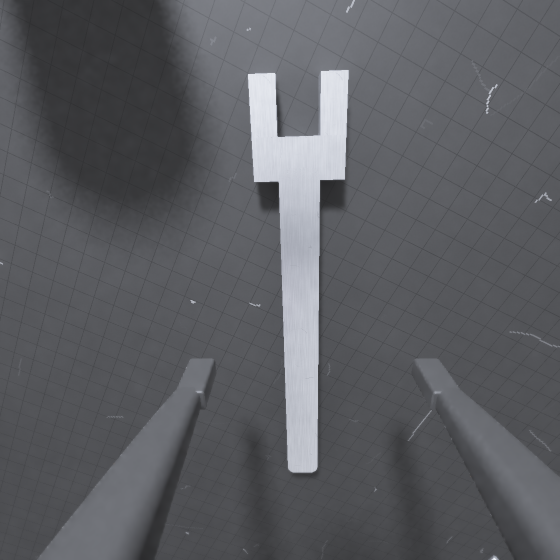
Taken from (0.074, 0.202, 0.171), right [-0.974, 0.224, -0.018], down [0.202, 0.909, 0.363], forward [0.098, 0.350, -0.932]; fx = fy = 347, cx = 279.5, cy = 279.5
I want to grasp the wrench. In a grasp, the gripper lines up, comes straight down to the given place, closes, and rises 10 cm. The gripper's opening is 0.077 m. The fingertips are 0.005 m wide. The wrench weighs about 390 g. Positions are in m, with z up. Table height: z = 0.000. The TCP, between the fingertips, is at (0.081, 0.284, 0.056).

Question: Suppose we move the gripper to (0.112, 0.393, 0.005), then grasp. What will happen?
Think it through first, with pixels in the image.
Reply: Open fingertips: (234, 466) and (352, 467)
Their height above the table: 0.005 m
Way in: clear.
The fingers overlap it by 0.006 m from their tips.
They only catch its edge, so the first finger pushes it aside.
Answer: A finger catches its edge, and pushes it aside.

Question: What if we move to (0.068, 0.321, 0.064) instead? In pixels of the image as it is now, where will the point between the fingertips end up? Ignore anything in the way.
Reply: (364, 447)
